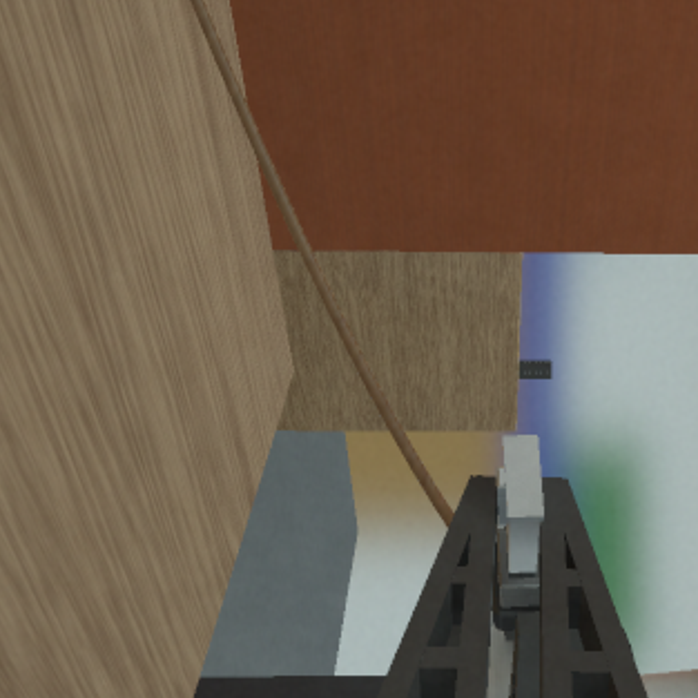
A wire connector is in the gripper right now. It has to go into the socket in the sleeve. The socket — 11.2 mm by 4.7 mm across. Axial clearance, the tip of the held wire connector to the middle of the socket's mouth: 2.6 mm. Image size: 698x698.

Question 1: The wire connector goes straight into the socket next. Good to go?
Yes. It's lined up and straight, so guide it straight in.

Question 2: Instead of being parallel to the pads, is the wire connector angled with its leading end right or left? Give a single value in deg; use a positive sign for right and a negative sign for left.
0
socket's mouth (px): (520, 546)
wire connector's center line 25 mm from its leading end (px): (522, 482)
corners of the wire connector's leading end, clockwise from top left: (505, 512), (531, 510), (536, 572), (509, 573)
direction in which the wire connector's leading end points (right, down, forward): [0.00, 0.42, 0.91]
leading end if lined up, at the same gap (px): (520, 541)
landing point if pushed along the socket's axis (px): (520, 546)
